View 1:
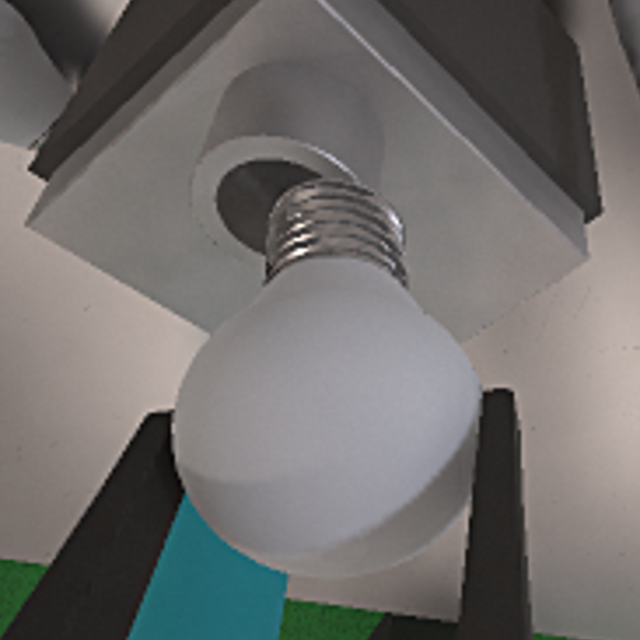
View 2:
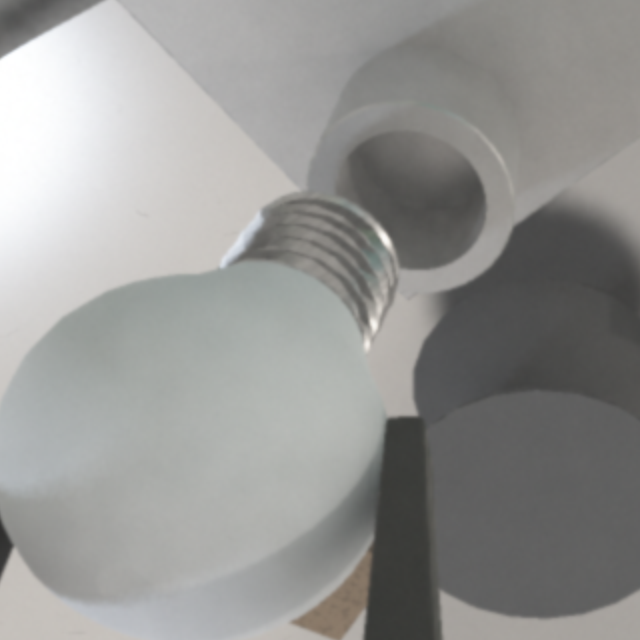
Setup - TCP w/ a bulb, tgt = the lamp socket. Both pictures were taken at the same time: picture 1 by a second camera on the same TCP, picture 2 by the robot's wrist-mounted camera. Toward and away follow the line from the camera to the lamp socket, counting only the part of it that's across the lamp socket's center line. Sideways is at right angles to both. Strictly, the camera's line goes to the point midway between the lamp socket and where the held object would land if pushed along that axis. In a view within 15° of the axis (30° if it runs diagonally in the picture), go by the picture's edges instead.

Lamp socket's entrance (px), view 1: (284, 213)
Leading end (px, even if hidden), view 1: (338, 230)
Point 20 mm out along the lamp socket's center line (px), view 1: (269, 273)
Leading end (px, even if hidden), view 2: (326, 258)
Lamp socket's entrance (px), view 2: (411, 203)
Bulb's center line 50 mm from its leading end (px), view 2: (220, 434)
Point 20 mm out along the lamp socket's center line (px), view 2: (398, 255)
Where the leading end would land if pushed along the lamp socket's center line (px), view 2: (338, 225)
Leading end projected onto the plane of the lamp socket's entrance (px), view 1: (344, 193)

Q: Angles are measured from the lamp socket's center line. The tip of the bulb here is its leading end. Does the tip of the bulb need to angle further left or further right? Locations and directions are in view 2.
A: Further left

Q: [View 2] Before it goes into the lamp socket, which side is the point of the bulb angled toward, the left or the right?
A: It's angled toward the right.

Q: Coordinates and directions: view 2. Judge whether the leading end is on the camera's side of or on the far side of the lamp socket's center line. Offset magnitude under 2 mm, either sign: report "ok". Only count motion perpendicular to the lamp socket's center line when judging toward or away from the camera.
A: Far side

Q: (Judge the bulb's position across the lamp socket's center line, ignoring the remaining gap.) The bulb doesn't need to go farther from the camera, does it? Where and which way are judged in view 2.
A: No, it doesn't.

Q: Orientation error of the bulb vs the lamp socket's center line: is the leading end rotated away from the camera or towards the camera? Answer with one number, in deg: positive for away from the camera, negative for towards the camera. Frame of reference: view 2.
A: -3

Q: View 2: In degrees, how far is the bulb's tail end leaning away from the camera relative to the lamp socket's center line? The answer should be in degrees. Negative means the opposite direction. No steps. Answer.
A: +3

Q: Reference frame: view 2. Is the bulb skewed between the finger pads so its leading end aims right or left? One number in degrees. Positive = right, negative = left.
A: +9

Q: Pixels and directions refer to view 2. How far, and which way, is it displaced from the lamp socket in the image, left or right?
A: 11 mm left

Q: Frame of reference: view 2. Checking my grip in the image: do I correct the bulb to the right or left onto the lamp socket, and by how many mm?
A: Right, 11 mm
